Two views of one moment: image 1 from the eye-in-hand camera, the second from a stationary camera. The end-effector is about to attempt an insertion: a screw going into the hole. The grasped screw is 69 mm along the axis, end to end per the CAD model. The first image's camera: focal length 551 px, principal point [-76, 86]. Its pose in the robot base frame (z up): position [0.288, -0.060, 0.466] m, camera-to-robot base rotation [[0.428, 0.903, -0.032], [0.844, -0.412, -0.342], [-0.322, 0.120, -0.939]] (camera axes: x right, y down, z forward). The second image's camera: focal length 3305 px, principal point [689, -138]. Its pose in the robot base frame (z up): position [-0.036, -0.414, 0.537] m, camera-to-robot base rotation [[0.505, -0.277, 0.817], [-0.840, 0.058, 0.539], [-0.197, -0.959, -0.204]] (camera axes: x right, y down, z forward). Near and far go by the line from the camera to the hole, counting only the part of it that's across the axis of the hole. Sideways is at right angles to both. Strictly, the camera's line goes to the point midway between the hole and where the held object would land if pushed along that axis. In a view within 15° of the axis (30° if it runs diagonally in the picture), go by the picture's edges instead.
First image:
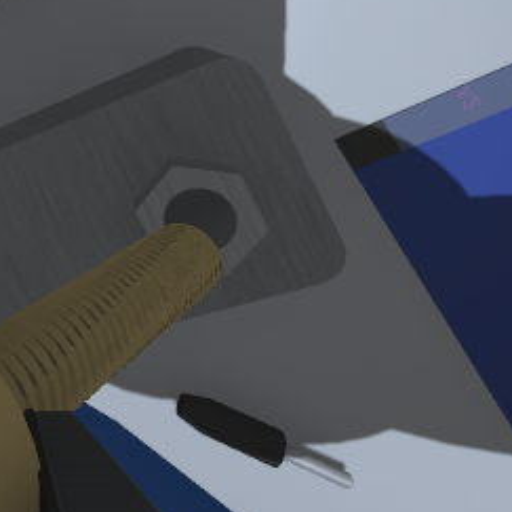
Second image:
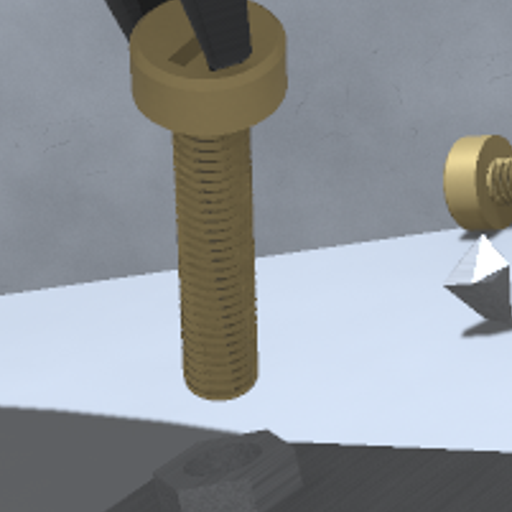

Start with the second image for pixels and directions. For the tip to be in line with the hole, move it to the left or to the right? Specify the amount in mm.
3 mm left

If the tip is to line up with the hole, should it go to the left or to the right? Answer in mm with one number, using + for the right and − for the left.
-3

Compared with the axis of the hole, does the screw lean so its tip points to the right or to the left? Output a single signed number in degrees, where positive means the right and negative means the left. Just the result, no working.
-8

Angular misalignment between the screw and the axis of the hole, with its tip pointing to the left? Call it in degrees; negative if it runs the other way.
8

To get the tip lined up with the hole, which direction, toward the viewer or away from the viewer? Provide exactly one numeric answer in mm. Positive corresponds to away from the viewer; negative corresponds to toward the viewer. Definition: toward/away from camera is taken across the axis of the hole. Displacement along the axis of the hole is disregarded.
3

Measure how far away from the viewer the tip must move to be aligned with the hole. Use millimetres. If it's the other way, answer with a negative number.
3

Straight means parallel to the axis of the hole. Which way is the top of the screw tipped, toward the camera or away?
toward

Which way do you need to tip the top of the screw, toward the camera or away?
away
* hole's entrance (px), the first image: [199, 220]
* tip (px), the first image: [186, 256]
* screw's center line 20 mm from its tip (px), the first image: [132, 296]
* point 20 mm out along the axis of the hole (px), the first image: [218, 264]
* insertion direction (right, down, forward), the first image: [0.32, -0.12, 0.94]
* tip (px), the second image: [221, 376]
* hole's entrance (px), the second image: [222, 459]
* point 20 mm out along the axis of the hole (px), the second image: [194, 343]
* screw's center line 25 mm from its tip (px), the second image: [216, 258]
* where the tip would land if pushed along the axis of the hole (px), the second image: [241, 461]
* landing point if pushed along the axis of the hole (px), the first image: [176, 225]
